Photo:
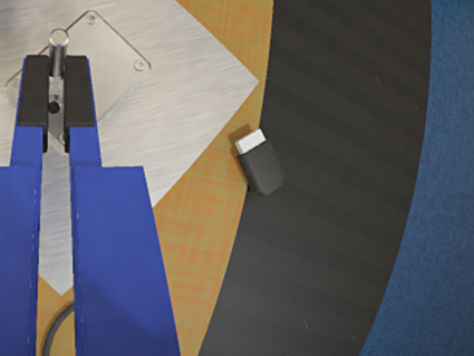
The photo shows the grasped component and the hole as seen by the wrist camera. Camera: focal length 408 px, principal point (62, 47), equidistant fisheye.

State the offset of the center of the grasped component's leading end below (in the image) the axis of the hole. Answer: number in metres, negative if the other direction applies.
-0.0056
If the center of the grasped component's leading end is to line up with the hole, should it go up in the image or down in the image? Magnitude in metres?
0.0056 m down
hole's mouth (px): (53, 107)
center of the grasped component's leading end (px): (54, 95)
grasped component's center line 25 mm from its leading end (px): (55, 81)
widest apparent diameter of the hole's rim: 13 px
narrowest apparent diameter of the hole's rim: 13 px
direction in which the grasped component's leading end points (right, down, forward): [-0.04, 0.34, 0.94]
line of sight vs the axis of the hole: 12 degrees
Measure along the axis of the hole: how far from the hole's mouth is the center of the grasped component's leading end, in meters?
Hard to tell when looking along the axis: about 0.0000 to 0.0160 m. A side view would settle it.
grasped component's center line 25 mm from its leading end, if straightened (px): (55, 81)
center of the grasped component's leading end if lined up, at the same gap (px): (53, 107)
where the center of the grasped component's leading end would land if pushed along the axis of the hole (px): (54, 95)
